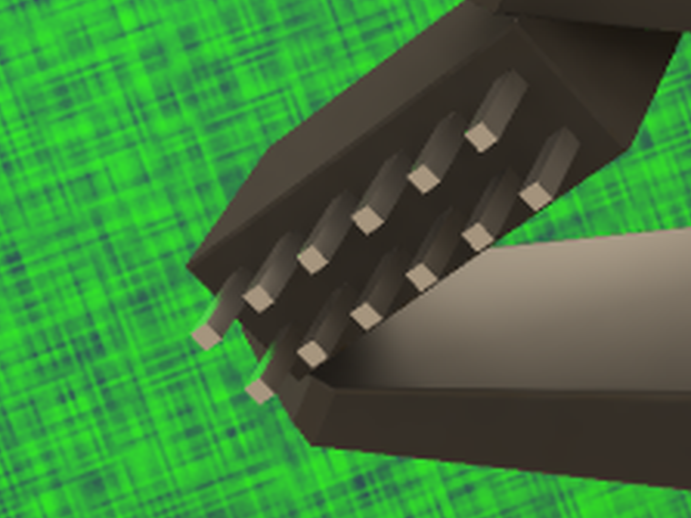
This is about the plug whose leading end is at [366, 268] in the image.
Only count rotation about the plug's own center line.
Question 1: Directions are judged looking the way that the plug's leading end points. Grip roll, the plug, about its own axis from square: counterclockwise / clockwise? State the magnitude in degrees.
26° counterclockwise

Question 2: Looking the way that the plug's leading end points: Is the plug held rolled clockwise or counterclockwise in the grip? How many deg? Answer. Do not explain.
26° counterclockwise

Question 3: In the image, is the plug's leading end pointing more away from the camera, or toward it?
Toward

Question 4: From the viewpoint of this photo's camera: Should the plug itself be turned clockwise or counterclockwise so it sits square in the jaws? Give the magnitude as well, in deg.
26° counterclockwise

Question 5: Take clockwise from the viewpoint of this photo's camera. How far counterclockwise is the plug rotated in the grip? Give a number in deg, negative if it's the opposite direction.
-26
